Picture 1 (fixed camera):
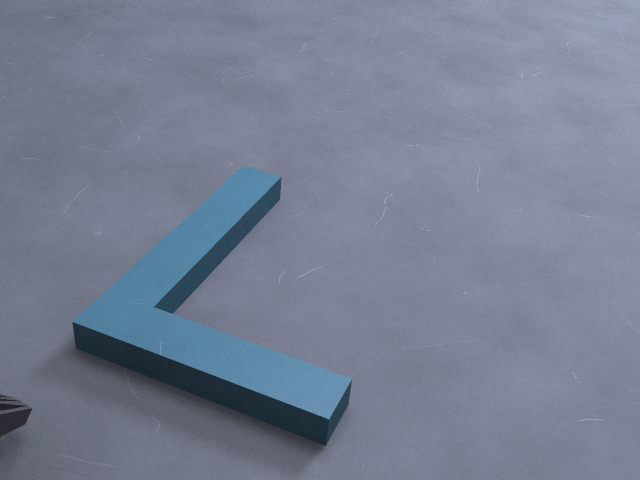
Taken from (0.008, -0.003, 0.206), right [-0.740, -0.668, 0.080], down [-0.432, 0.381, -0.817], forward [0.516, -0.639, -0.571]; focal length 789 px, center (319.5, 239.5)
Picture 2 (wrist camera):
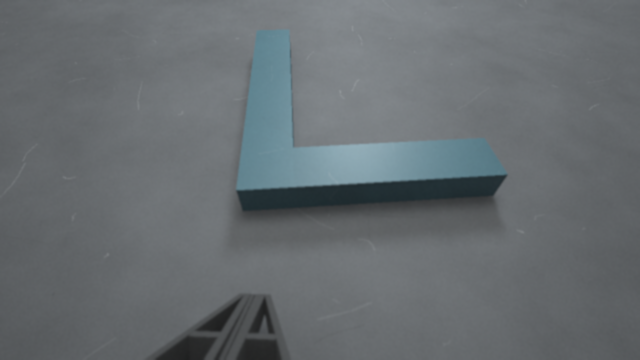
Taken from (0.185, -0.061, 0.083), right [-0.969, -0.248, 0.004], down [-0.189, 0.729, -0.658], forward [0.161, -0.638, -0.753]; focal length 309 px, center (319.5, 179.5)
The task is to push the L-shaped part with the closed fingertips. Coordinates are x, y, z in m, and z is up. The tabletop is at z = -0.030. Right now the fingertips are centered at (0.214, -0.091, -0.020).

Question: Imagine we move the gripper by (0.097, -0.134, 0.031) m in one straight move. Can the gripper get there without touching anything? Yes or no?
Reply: Yes
